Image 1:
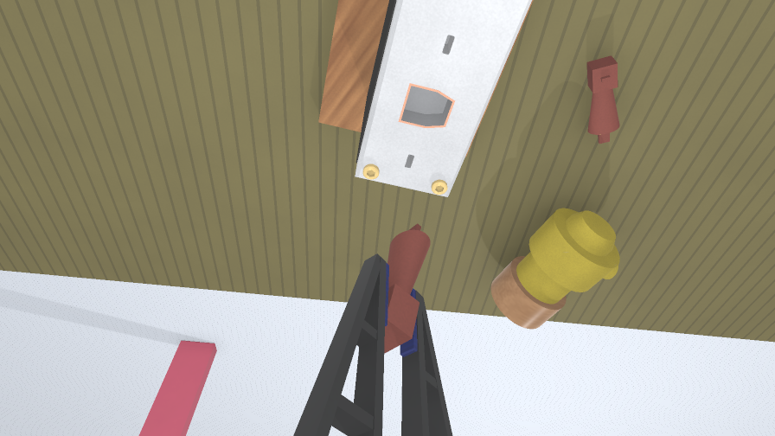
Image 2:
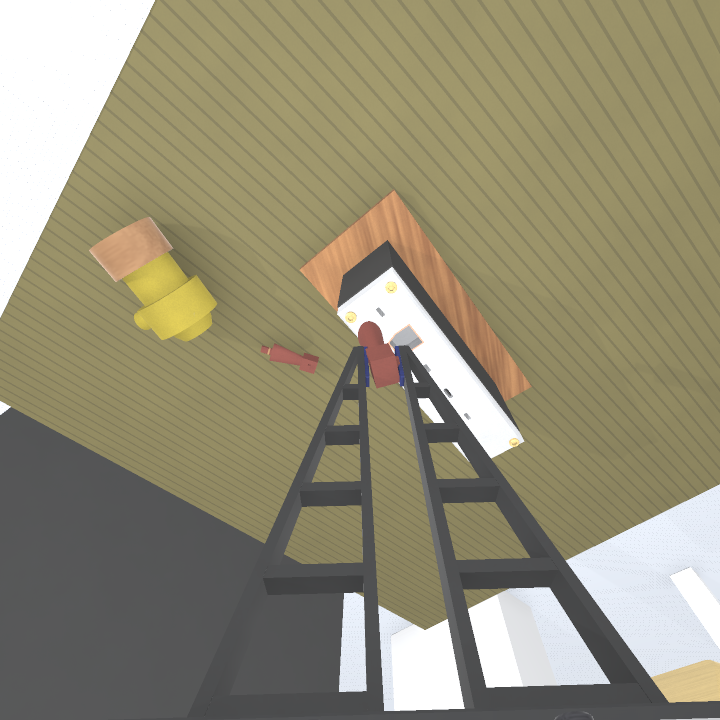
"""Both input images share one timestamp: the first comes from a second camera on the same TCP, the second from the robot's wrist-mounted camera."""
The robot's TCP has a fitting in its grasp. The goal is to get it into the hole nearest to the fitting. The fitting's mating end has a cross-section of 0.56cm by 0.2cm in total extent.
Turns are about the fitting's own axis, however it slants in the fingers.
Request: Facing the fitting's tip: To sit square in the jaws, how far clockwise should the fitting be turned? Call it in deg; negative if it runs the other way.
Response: -12
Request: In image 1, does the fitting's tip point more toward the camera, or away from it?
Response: away
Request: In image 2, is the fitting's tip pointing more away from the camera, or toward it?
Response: away
